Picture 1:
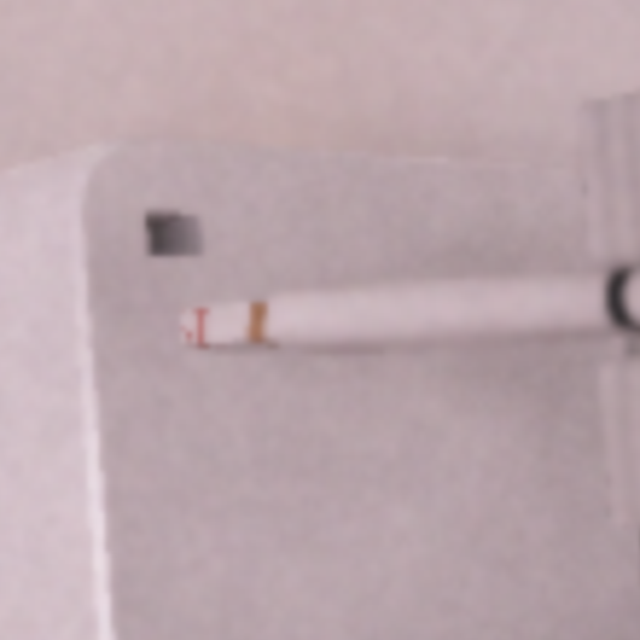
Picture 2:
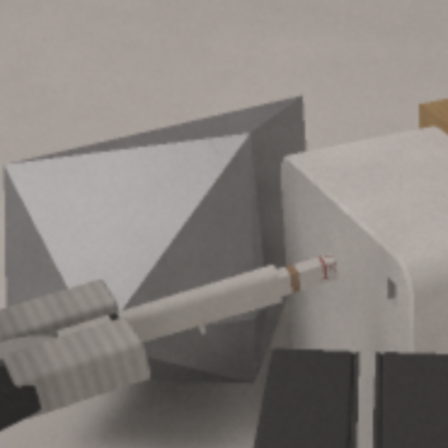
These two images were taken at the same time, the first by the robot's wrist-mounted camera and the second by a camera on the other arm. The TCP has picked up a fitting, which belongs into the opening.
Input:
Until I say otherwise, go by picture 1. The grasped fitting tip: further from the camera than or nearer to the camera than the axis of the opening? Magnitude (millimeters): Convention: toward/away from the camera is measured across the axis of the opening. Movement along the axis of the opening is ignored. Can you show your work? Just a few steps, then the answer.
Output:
Picture 1: tip at [203, 330], opening at [175, 235]
Picture 2: tip at [334, 266], opening at [391, 292]
Let g be the gap along the axis, d the offset away from picture 1's camera, and s the offset downward in picture 1
s ≈ 7.2 mm
In picture 1 it looks 0.1 mm out along the axis: 0.57 g + 0.82 d - 0.03 s = 0.1
In picture 2 it looks 8.9 mm out along the axis: 0.92 g + 0.14 d + 0.36 s = 8.9
Solving: g = 7.6 mm, d = -4.9 mm
So: nearer, 4.9 mm

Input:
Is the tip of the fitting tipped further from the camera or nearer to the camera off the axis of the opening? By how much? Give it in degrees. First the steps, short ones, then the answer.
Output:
If it were straight, the fitting would be seen about 35° from end-on
It's seen about 40° from end-on
Its rear end leans 40 - 35 = 5° further from the camera, so its tip points nearer to the camera
So: nearer, 5°

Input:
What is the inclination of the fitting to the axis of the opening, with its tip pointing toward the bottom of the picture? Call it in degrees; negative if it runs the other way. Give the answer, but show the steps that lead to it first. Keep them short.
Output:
Tip at [203, 330]
30 mm back along its center line: [519, 310]
If it were straight, that would be at [485, 281]
The difference has a component of 35.9 px toward the bottom of the picture
At about 16.15 px/mm, that's 35.9 / 16.15 = 2.2 mm
Its rear end leans asin(2.2 / 30) = 4° that way, so its tip points toward the top of the picture
So: -4
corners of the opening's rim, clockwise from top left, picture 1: [145, 212], [201, 214], [204, 257], [148, 255]
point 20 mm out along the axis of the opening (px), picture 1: [341, 196]
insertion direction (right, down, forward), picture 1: [-0.76, 0.08, 0.65]
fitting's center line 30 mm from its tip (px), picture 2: [176, 313]
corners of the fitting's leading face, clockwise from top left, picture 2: [331, 253], [336, 261], [338, 279], [332, 271]
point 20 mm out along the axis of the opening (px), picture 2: [289, 318]
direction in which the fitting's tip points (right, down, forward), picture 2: [0.91, -0.30, 0.28]
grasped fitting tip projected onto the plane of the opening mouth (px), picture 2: [372, 257]
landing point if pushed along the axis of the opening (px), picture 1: [143, 341]

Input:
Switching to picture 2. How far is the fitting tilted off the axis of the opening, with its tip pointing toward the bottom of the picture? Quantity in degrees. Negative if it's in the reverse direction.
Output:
-3

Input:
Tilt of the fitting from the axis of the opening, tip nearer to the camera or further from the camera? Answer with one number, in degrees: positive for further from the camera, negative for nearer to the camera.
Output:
-6

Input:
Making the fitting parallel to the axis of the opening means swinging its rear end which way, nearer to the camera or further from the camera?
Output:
nearer
